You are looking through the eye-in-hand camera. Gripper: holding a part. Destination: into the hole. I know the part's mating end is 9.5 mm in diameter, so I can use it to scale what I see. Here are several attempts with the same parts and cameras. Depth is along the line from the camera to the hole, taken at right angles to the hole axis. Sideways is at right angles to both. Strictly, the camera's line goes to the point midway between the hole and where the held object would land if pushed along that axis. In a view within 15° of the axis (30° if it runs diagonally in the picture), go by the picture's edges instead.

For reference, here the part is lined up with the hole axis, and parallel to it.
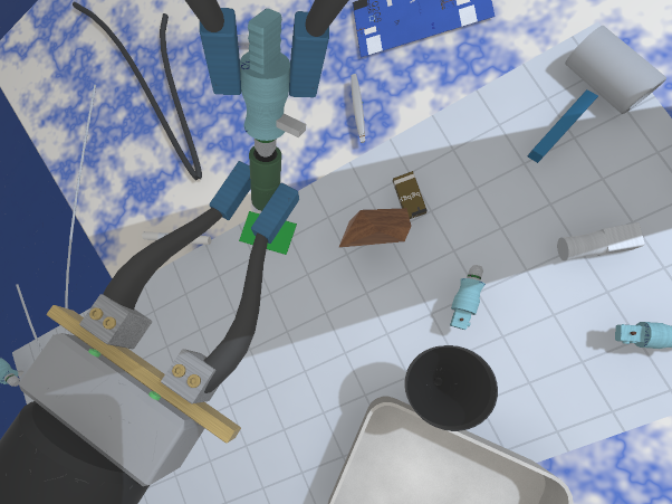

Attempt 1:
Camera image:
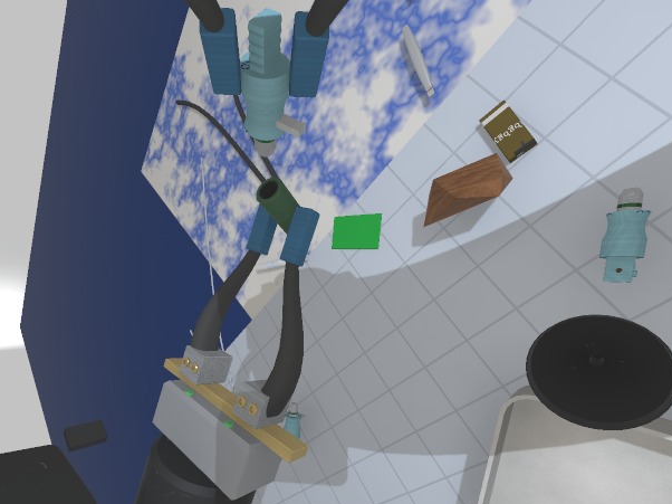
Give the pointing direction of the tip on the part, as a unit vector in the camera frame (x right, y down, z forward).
[-0.05, 0.42, 0.91]

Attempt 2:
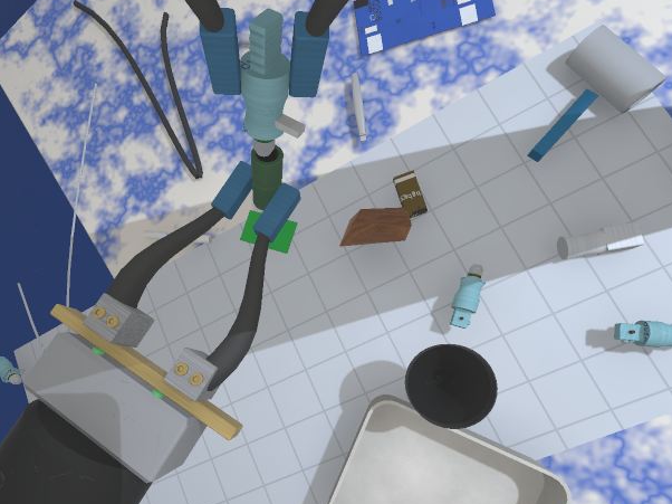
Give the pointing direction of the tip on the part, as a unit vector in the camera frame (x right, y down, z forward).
[-0.07, 0.41, 0.91]

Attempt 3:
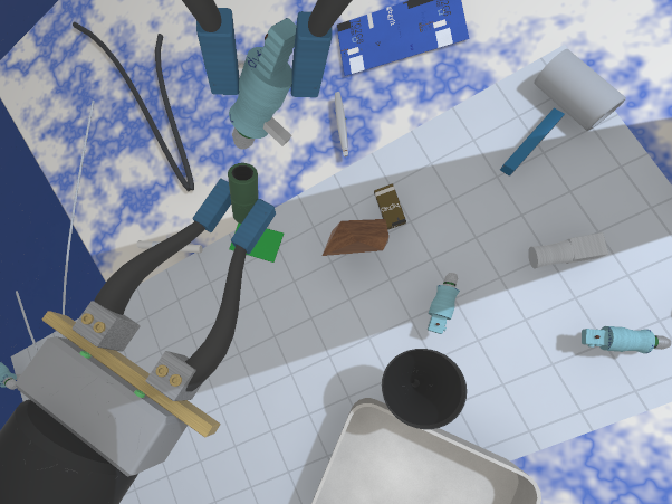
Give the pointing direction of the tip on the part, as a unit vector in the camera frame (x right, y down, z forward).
[-0.40, 0.30, 0.87]

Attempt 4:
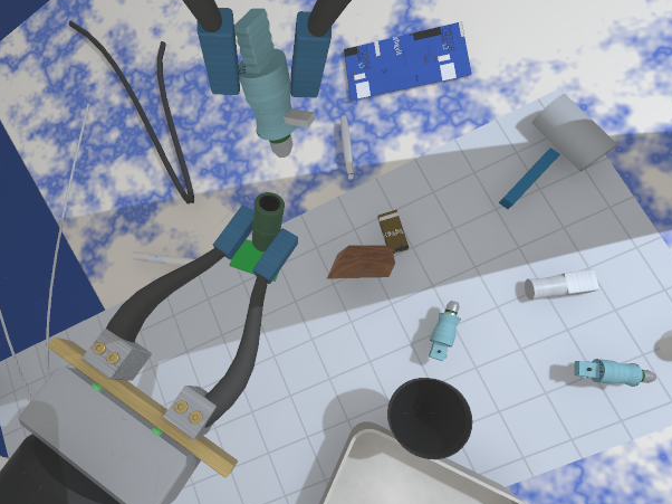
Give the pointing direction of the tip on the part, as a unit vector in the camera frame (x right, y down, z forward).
[0.22, 0.46, 0.86]
